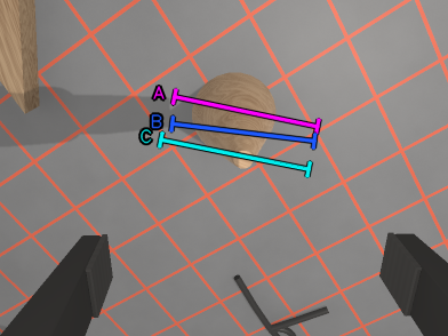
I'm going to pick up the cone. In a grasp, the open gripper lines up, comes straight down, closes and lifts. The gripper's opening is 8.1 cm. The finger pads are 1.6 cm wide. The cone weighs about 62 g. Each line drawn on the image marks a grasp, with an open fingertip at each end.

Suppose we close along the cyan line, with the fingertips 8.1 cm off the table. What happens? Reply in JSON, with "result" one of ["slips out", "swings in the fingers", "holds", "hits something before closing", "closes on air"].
{"result": "holds"}
